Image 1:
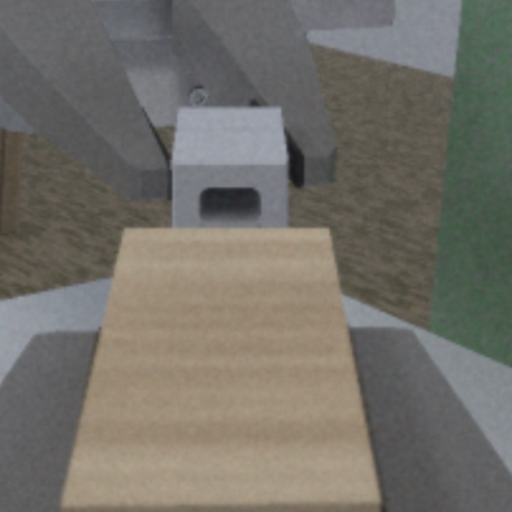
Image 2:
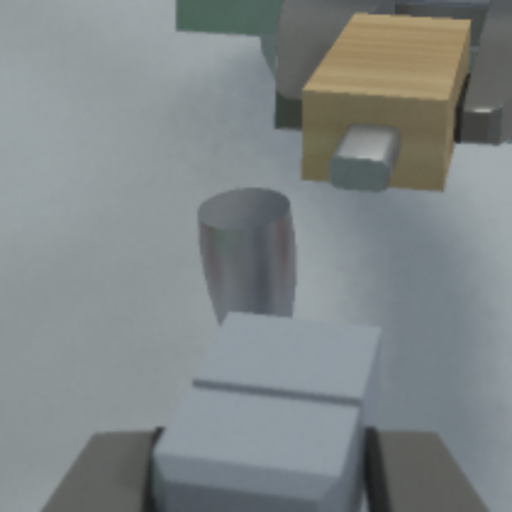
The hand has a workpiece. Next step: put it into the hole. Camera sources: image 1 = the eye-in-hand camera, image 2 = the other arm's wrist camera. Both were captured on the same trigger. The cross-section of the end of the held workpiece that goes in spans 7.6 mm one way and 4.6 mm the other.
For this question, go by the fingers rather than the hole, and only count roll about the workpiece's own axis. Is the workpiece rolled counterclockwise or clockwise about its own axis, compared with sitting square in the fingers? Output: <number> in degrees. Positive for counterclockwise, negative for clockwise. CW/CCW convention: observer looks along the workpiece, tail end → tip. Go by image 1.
0
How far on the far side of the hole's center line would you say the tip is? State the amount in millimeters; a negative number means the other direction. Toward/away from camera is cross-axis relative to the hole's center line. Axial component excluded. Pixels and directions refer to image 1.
-8.9
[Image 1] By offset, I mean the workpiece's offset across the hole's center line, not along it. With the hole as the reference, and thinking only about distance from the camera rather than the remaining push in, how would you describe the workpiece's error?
Closer to the camera than the target
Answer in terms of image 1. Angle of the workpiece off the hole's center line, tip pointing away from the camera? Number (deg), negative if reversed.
0
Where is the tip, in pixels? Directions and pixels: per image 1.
(227,240)
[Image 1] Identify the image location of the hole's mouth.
(229,206)
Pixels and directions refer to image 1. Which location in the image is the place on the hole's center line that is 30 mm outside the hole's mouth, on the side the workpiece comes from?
(229,302)
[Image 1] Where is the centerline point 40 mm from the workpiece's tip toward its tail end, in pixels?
(224,442)
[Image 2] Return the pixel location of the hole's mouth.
(304,372)
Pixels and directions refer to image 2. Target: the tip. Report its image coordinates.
(358,174)
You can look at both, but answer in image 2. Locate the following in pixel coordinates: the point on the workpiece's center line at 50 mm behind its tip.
(405,66)
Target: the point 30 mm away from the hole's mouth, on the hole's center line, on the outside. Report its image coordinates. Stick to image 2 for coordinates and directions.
(350,251)
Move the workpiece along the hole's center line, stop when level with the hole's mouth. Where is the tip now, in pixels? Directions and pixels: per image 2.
(308,294)
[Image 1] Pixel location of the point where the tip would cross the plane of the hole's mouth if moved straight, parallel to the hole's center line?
(227,143)
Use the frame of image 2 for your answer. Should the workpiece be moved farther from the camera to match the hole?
Yes
